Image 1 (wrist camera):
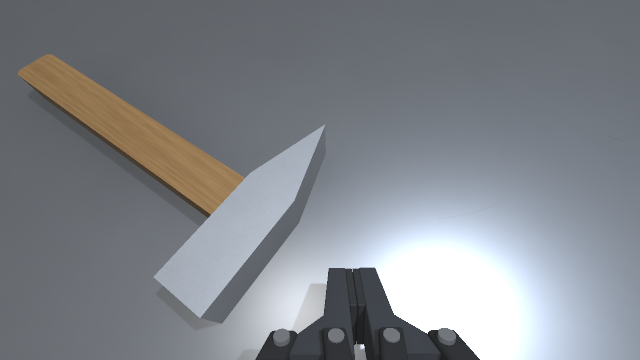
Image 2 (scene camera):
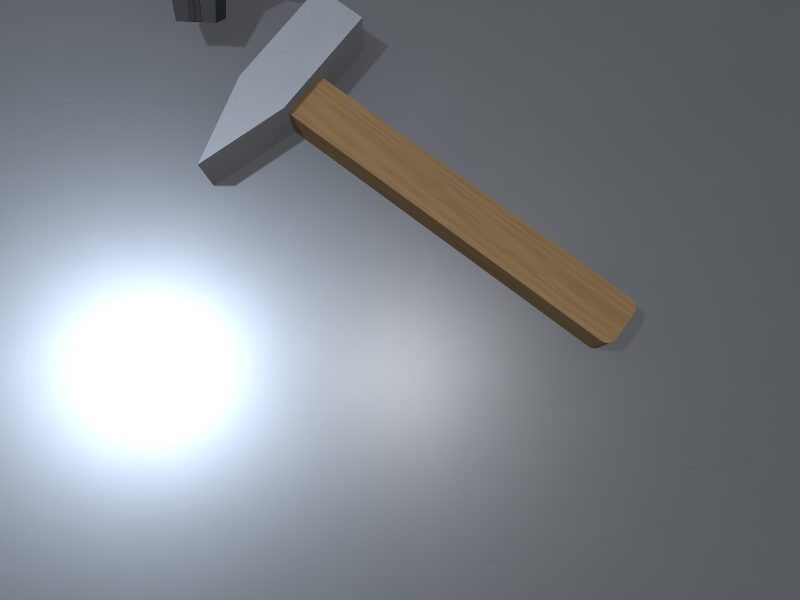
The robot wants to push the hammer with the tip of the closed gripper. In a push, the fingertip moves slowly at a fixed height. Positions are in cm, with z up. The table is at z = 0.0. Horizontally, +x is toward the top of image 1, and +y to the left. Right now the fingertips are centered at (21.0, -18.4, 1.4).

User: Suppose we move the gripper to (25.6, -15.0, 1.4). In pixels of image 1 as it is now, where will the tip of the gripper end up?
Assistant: (274, 185)

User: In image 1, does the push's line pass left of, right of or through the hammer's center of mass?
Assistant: Right of it

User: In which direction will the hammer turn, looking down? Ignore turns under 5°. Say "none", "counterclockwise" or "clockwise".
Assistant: counterclockwise

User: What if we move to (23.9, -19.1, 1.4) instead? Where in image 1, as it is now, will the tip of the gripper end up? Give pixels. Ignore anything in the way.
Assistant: (363, 217)
